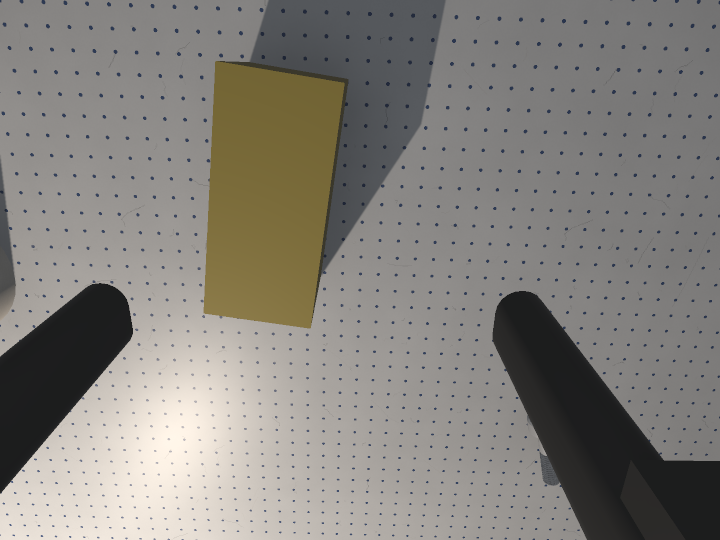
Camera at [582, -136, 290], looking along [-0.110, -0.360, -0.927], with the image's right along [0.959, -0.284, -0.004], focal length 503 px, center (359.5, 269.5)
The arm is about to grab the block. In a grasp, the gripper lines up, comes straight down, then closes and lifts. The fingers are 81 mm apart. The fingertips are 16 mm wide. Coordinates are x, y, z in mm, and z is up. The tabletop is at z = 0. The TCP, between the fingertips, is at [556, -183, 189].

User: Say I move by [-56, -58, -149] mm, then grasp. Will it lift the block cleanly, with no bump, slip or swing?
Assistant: No.
